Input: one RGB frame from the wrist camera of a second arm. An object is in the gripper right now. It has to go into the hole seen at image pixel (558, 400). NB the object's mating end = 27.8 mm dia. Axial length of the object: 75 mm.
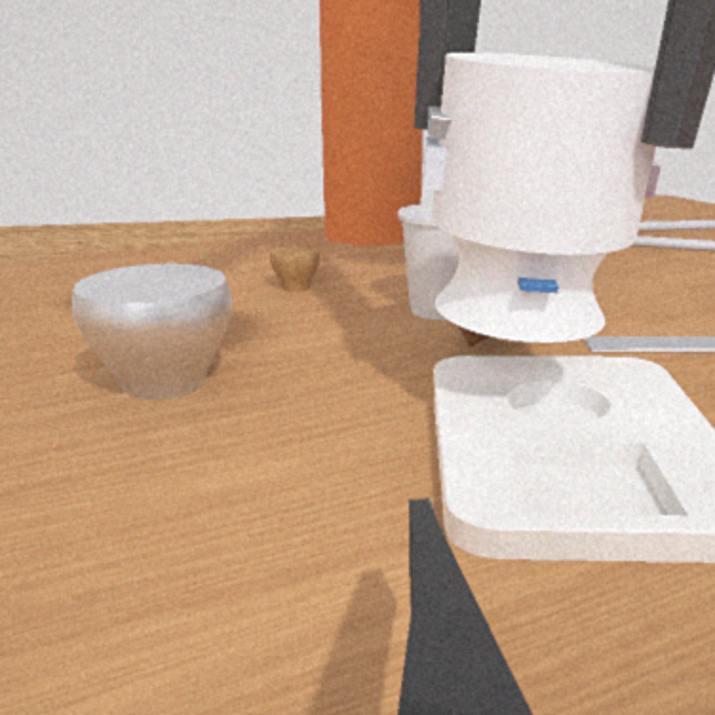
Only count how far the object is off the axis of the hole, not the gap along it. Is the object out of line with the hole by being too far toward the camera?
No

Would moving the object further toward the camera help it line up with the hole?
Yes

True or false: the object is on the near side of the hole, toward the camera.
False

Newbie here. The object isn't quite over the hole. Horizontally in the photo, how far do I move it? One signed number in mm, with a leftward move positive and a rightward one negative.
-14.8 mm

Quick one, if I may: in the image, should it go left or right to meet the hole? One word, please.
right

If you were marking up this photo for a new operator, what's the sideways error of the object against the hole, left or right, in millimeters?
Left, 14.8 mm

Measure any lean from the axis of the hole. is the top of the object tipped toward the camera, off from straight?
yes

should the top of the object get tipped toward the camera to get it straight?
no

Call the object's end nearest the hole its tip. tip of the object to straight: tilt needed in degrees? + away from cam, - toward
-2°

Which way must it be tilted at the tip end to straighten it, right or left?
right

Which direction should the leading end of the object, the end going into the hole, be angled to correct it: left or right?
right
